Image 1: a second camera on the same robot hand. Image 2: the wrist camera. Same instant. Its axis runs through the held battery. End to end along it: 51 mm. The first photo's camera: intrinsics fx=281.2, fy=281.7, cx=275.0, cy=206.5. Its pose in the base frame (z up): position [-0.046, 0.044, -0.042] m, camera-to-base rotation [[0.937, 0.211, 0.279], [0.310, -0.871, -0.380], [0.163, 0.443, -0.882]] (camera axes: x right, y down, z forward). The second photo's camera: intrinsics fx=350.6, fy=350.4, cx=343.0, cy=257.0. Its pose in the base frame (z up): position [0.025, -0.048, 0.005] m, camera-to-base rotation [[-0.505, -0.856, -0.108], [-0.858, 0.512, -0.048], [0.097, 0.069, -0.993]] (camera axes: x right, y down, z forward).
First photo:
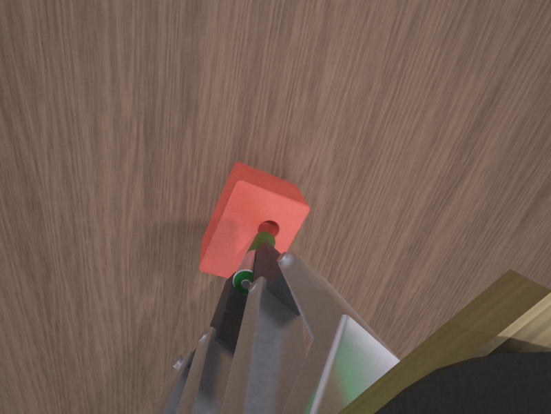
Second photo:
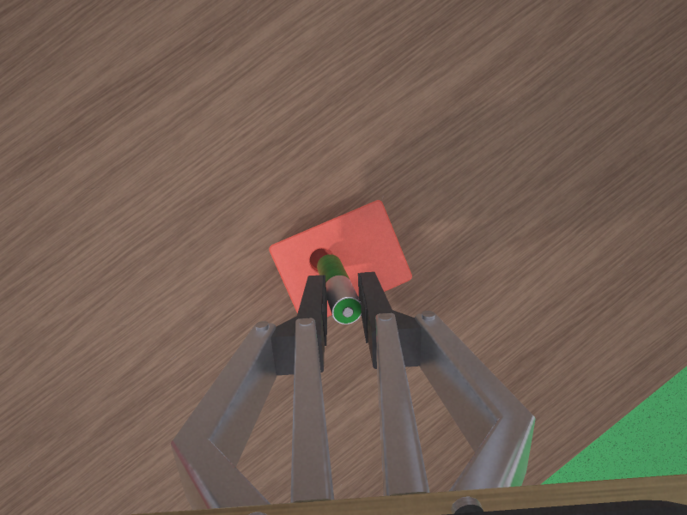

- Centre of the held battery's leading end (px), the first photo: x=264, y=241
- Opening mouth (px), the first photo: x=268, y=230
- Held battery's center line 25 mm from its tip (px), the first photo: x=257, y=259
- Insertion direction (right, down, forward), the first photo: [-0.16, -0.44, 0.88]
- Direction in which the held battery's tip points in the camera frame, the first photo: [0.14, -0.28, 0.95]
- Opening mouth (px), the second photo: x=321, y=260
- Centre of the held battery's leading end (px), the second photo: x=329, y=265
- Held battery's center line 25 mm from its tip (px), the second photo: x=337, y=285
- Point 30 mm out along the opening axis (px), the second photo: x=323, y=264
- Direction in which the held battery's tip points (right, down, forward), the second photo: [-0.20, -0.39, 0.90]
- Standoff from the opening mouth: 11.8 mm
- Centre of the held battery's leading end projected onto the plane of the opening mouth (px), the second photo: x=328, y=263
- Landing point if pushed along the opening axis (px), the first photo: x=262, y=232

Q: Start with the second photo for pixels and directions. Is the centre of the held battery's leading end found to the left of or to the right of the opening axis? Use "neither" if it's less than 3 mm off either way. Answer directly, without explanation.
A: Right

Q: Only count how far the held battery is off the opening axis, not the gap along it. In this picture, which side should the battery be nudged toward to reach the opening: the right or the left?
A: It should be nudged toward the left.

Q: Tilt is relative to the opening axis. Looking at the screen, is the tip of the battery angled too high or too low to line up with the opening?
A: Too high

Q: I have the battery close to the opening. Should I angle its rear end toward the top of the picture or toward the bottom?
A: Top

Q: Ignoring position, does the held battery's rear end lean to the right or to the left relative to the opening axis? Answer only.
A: Right

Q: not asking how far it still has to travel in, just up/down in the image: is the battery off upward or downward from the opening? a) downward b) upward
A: a

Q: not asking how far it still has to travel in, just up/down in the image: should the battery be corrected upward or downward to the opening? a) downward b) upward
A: b

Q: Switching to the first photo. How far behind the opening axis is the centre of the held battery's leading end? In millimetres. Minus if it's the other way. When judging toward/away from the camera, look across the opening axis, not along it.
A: 0.1
